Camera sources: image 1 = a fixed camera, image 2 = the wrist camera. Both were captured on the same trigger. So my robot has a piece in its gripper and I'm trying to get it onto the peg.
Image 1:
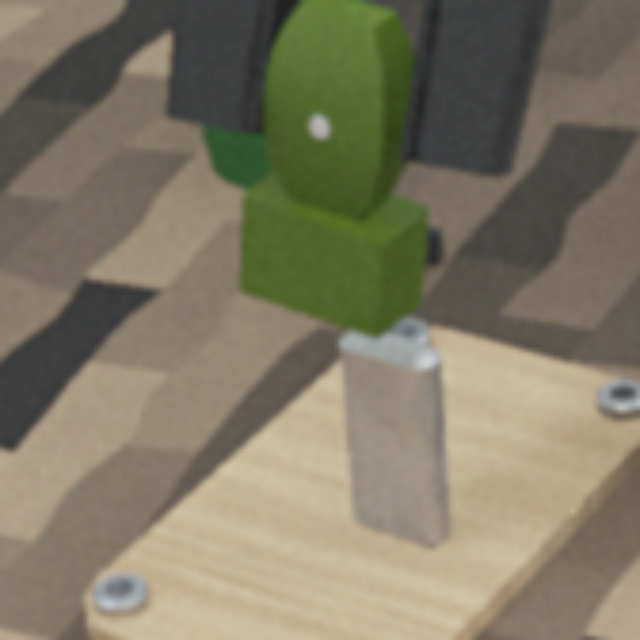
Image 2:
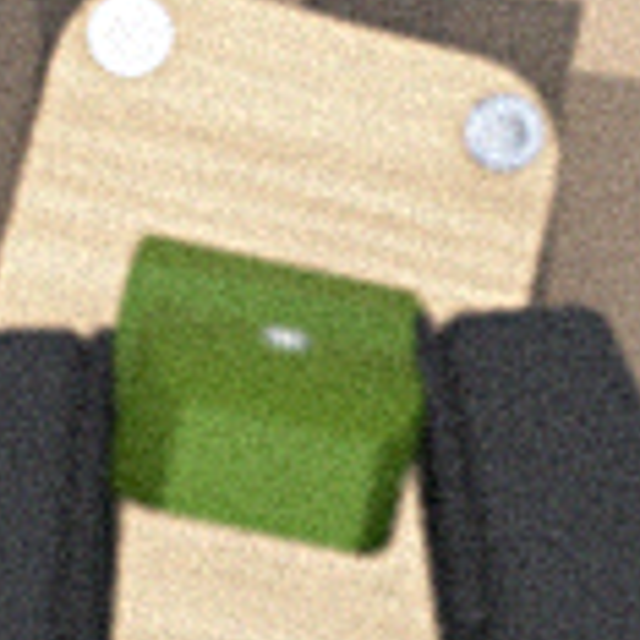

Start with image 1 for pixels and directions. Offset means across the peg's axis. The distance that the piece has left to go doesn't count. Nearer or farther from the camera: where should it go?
farther
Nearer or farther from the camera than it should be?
nearer
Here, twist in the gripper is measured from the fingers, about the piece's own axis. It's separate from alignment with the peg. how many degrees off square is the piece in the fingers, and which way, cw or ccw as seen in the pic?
15° cw
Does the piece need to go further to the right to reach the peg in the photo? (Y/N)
Y
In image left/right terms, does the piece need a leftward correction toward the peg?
No
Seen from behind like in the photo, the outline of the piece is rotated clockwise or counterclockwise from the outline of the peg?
counterclockwise
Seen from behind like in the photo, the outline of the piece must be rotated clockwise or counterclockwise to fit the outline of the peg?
clockwise
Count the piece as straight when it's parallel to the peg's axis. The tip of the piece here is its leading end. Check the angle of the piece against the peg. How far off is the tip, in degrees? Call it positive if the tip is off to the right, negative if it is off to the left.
-7°
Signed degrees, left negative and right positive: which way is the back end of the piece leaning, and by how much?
+7°
